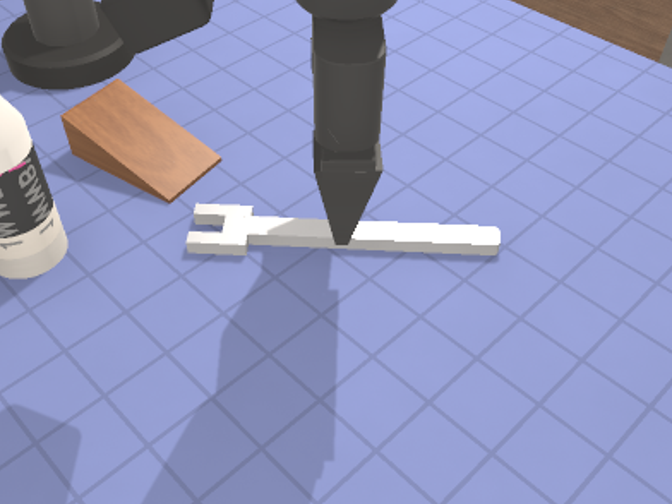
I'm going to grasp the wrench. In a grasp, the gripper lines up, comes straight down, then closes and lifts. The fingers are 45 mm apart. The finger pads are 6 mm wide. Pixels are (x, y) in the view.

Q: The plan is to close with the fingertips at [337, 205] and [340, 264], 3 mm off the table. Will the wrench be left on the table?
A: No
